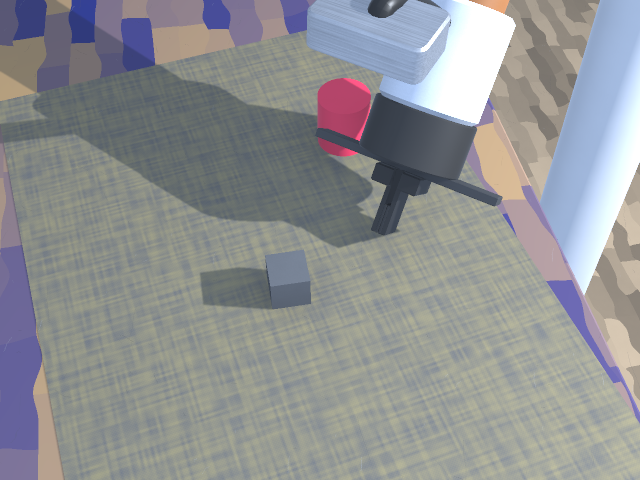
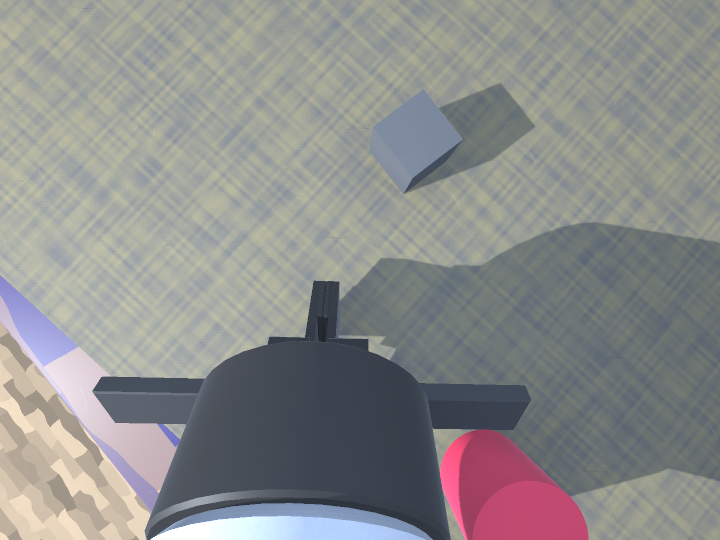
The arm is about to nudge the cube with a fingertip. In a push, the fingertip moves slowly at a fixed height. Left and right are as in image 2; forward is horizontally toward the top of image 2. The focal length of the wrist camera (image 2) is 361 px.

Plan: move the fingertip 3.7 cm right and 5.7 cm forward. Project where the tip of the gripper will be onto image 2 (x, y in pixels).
(413, 170)

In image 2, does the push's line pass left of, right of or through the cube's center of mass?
Right of it

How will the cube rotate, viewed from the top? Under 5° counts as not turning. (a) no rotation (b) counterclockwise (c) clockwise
b
